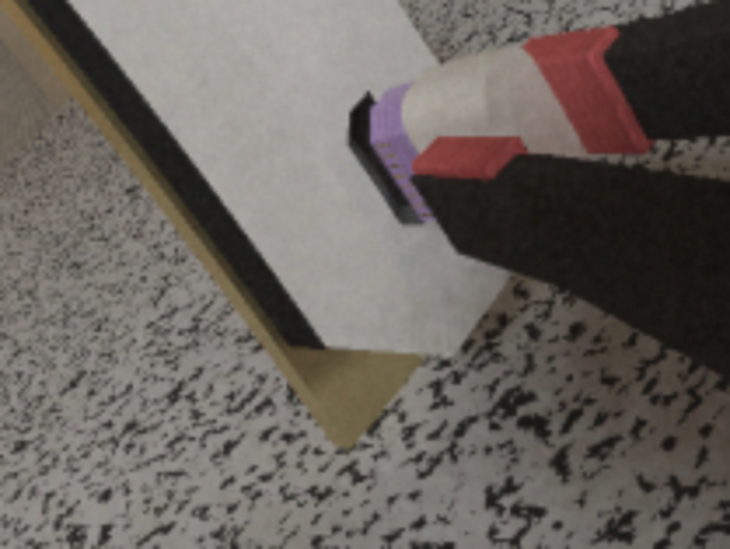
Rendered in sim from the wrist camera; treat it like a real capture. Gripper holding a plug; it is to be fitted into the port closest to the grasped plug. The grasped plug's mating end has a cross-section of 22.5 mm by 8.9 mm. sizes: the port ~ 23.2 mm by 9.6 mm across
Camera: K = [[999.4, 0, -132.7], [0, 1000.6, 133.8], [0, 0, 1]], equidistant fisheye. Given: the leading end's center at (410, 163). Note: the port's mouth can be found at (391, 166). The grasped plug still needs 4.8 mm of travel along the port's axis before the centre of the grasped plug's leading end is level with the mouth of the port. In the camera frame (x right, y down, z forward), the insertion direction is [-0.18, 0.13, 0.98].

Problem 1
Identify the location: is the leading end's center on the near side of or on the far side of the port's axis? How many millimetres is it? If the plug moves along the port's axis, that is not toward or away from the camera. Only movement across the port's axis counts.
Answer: 0.1 mm to the far side
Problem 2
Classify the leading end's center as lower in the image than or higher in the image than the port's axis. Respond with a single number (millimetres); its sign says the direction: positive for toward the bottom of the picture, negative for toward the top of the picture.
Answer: 0.2
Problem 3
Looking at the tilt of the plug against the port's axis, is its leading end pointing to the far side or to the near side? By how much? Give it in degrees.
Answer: 0°
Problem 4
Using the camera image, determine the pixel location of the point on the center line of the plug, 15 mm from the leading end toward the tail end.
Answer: (476, 152)
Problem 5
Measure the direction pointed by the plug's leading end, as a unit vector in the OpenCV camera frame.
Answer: [-0.18, 0.14, 0.98]
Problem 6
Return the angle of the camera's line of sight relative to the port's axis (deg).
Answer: 41
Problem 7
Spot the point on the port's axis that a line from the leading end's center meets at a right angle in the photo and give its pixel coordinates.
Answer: (410, 162)
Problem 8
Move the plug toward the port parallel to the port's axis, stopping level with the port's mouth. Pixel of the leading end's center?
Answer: (391, 167)
